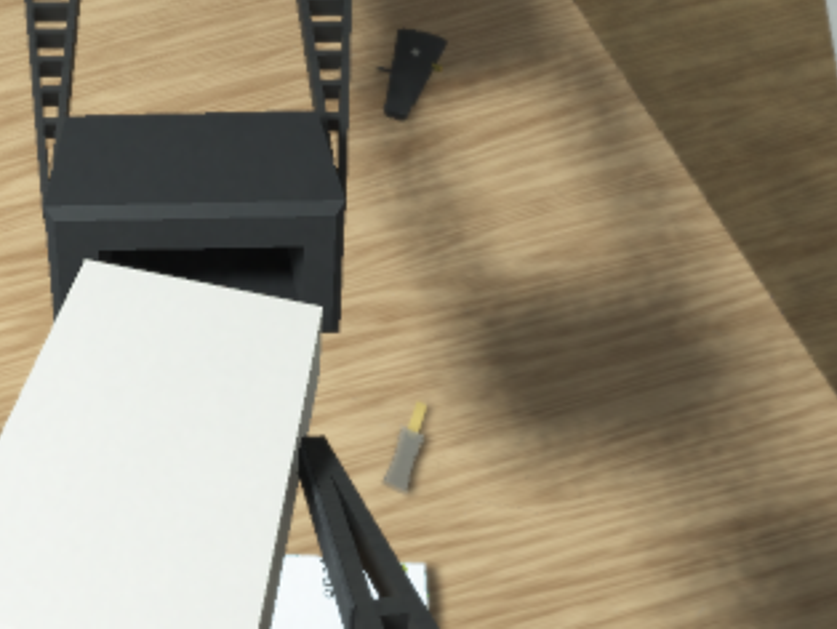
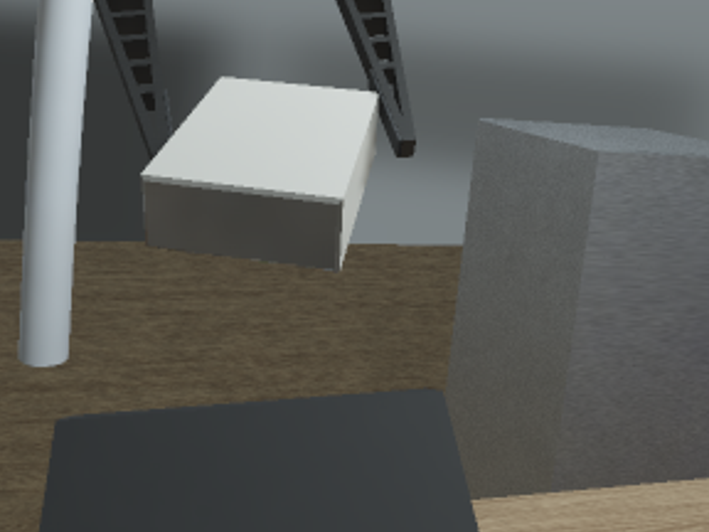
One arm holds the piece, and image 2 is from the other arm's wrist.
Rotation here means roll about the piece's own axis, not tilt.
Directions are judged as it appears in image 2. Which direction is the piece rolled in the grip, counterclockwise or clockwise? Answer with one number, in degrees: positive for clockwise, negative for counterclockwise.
4
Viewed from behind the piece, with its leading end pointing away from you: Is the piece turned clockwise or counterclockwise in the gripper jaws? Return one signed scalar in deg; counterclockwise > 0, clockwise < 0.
4
